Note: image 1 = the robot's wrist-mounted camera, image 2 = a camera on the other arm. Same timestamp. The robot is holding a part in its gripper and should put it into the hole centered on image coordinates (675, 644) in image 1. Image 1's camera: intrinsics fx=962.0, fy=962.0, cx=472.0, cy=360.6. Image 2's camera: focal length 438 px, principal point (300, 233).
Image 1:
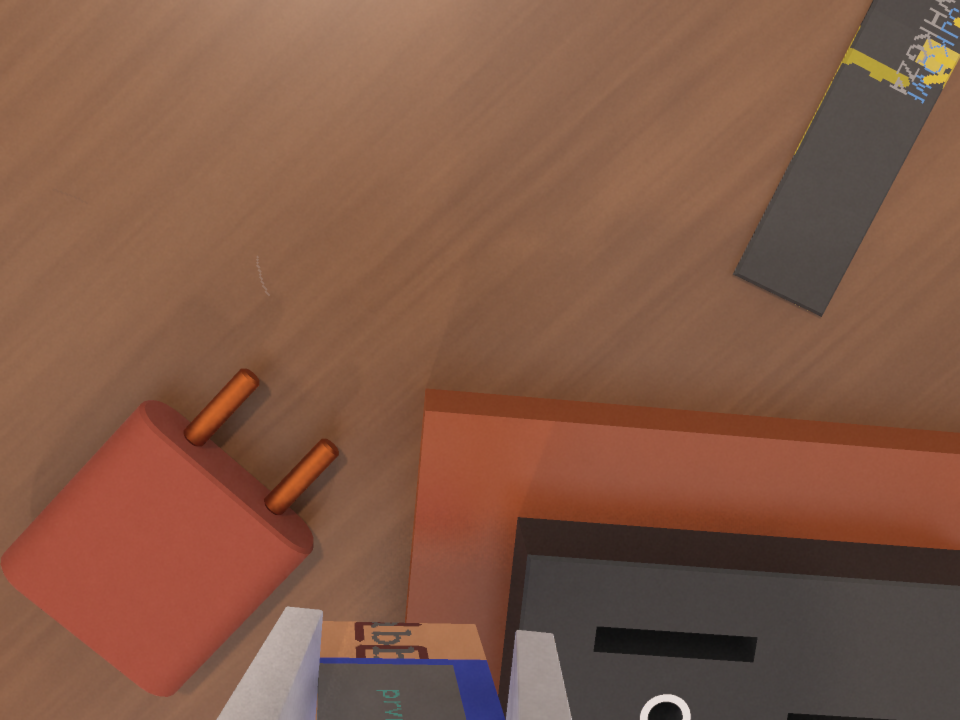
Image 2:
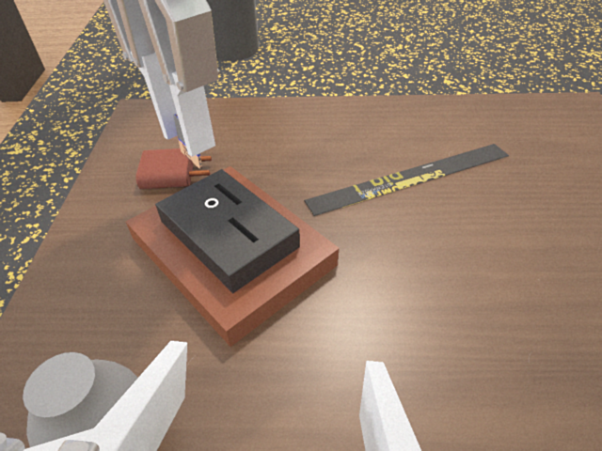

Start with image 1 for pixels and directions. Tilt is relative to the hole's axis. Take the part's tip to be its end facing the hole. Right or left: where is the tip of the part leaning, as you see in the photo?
left
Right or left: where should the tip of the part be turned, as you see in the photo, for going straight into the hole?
right
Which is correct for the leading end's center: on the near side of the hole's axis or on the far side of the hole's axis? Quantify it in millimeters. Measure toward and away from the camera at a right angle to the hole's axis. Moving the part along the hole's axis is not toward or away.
16 mm to the near side
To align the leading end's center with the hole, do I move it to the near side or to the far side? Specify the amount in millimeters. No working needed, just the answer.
16 mm to the far side
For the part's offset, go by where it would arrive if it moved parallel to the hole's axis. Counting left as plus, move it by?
-42 mm
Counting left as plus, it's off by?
42 mm
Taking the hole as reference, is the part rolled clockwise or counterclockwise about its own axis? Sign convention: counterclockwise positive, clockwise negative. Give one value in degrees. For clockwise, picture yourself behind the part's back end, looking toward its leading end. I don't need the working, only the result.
0
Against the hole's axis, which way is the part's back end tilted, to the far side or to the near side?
far side
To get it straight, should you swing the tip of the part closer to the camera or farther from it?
farther
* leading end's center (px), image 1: (397, 628)
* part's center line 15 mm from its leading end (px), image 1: (405, 679)
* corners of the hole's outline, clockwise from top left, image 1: (596, 626), (757, 637), (753, 662), (593, 651)
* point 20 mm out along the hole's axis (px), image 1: (711, 712)
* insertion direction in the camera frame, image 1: [-0.05, -0.19, 0.98]
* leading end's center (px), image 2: (191, 159)
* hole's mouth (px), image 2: (227, 193)
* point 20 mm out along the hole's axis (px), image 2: (223, 170)
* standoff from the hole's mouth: 3 mm
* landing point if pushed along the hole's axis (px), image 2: (192, 163)
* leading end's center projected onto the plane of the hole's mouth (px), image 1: (398, 618)
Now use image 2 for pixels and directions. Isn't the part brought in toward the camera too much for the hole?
No
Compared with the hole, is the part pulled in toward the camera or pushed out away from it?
Pushed out
